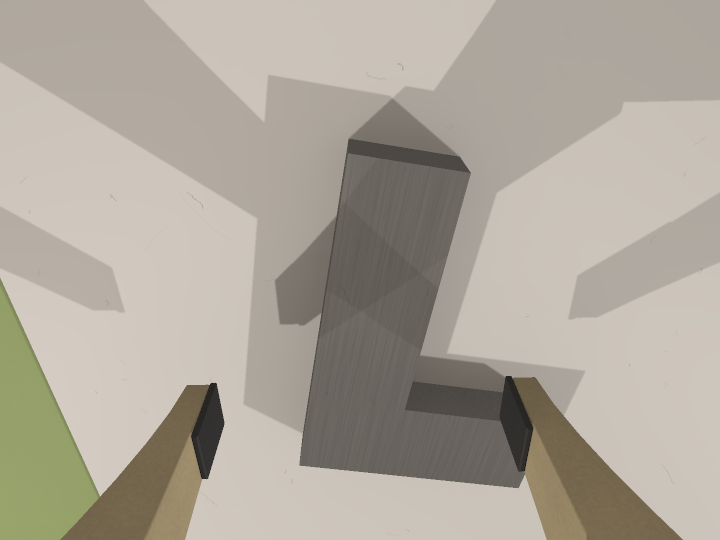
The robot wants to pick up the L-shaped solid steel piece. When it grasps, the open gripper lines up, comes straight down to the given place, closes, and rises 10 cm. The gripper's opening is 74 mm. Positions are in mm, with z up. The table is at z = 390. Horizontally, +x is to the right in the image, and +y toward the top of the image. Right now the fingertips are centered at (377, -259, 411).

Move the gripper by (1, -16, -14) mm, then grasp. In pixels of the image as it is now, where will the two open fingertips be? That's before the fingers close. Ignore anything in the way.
(242, 410) and (485, 404)

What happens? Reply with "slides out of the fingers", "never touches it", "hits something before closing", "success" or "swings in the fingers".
hits something before closing

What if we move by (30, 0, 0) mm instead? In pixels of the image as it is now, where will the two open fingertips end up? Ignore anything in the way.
(336, 403) and (616, 396)
